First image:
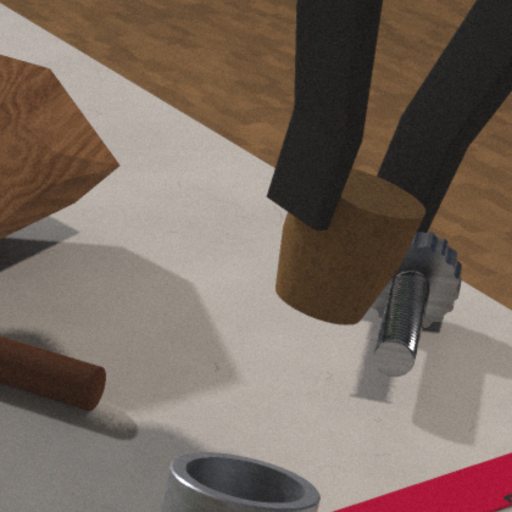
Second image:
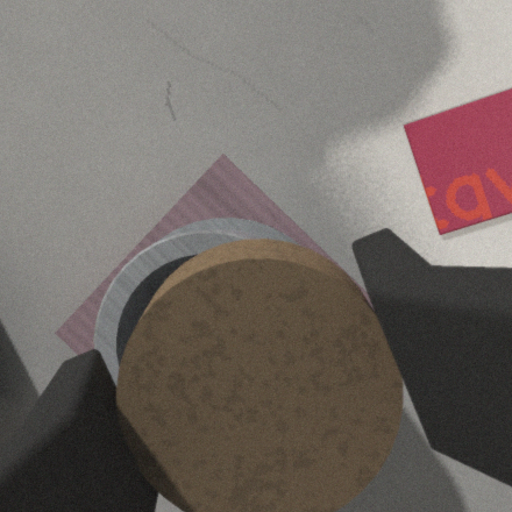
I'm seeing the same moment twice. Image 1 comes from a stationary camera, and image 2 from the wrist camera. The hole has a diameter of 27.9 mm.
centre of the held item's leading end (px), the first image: (318, 303)
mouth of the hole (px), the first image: (245, 479)
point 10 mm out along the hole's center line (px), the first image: (254, 438)
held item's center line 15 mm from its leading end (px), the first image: (341, 244)
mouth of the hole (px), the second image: (207, 346)
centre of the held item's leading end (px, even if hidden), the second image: (258, 327)
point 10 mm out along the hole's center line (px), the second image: (199, 352)
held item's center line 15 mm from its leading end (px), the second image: (259, 361)
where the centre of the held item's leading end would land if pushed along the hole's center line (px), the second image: (279, 306)
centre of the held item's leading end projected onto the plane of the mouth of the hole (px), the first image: (279, 473)
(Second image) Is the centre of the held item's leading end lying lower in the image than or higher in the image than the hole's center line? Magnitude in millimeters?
6.0 mm higher
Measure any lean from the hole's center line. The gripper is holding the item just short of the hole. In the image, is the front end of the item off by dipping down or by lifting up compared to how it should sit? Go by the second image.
up
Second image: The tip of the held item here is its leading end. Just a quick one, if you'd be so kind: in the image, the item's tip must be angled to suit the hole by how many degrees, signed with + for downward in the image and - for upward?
+10°
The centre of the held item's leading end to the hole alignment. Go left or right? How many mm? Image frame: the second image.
11.1 mm left
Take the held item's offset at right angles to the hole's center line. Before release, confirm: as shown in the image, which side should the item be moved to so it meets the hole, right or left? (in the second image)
Left
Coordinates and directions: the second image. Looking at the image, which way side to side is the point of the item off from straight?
Left
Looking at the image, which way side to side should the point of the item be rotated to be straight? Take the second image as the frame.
Right
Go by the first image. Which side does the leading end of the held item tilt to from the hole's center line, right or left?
left
